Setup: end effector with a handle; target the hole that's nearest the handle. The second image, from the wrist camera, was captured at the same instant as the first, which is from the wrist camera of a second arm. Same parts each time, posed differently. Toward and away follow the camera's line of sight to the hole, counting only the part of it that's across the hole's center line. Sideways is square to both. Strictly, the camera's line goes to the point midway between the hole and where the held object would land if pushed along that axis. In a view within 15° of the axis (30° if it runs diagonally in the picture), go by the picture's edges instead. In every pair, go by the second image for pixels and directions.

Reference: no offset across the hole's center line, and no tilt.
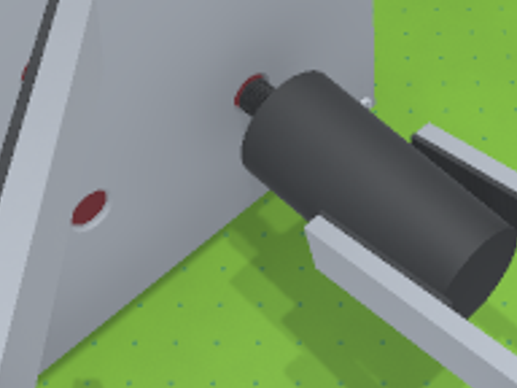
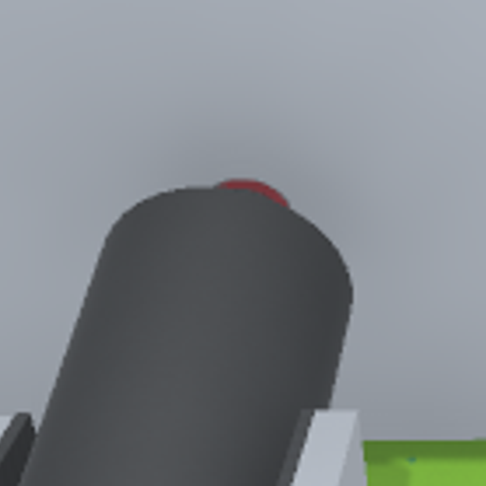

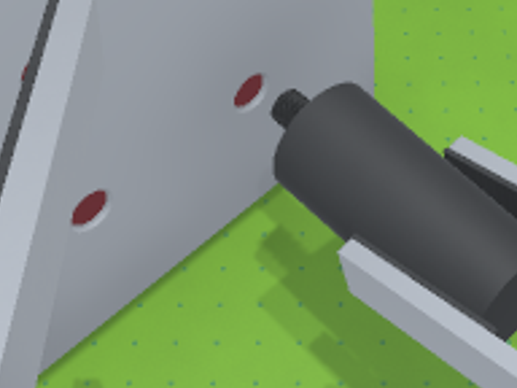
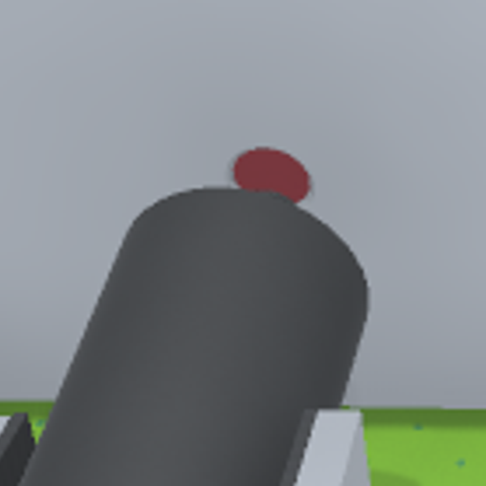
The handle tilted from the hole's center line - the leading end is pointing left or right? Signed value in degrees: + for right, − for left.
2

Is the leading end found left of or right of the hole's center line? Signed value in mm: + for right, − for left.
1

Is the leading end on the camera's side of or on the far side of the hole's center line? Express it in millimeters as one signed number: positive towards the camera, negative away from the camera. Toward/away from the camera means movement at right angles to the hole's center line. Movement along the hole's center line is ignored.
3

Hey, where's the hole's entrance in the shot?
[270, 183]
